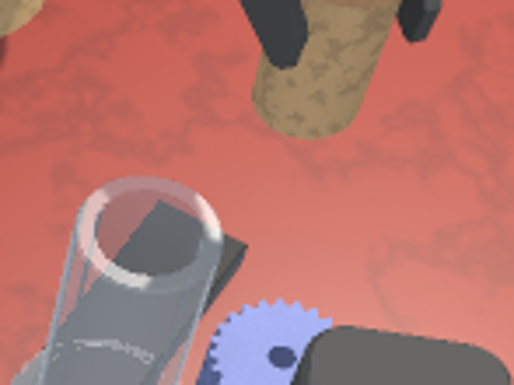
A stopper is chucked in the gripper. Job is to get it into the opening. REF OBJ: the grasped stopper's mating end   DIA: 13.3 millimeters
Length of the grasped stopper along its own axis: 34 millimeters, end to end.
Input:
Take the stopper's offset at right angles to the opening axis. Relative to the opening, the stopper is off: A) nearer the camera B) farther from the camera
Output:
B
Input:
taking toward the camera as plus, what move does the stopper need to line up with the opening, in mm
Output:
+9 mm
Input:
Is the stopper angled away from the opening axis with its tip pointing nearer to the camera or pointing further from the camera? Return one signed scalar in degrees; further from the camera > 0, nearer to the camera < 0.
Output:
+1
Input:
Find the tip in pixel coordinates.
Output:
[306, 97]
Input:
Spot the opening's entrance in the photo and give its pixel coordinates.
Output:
[148, 232]
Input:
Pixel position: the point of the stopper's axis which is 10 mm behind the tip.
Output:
[326, 32]
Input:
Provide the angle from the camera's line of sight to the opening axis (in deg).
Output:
42
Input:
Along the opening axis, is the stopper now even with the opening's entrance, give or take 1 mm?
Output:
No
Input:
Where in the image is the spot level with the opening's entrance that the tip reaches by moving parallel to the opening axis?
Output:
[268, 203]
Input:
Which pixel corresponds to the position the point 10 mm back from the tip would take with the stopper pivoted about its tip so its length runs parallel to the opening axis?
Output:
[329, 31]
